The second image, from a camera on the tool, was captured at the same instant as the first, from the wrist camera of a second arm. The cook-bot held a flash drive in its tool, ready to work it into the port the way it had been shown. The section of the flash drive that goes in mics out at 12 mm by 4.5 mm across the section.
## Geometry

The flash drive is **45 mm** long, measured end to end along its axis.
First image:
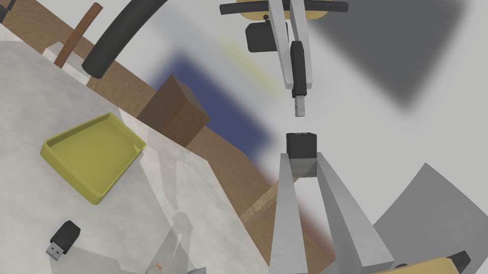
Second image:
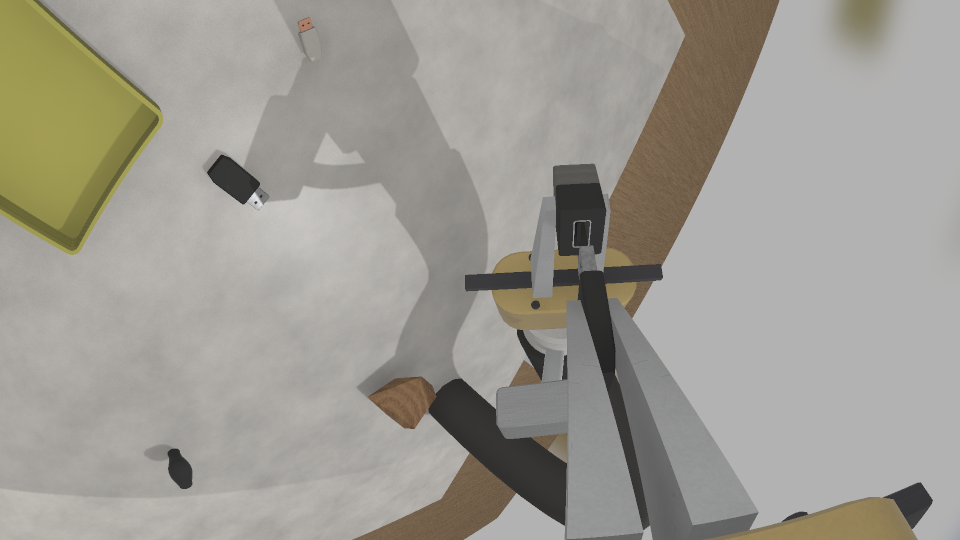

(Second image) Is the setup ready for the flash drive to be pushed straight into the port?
Yes. It's lined up and straight, so push it straight in.
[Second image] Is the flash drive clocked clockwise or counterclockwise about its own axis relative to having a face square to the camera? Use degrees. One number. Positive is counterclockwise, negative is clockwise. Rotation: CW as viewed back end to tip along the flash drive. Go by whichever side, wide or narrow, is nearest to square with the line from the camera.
-9
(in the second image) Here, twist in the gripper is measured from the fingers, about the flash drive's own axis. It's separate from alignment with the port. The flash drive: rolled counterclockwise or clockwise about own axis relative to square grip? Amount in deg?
0 degrees
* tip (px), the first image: (300, 116)
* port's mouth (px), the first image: (300, 133)
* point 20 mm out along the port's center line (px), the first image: (299, 100)
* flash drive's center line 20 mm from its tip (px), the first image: (298, 83)
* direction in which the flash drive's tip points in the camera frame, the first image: [0.03, 1.00, 0.06]
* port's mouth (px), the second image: (581, 234)
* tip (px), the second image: (585, 257)
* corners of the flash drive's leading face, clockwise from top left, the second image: (579, 245), (593, 245), (590, 268), (577, 269)
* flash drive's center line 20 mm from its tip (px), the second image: (592, 308)
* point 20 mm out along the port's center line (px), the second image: (588, 281)
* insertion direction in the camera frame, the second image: [0.03, -0.79, 0.62]
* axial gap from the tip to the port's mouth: 10.2 mm
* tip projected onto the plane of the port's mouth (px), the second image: (581, 234)
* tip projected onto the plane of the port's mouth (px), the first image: (300, 133)
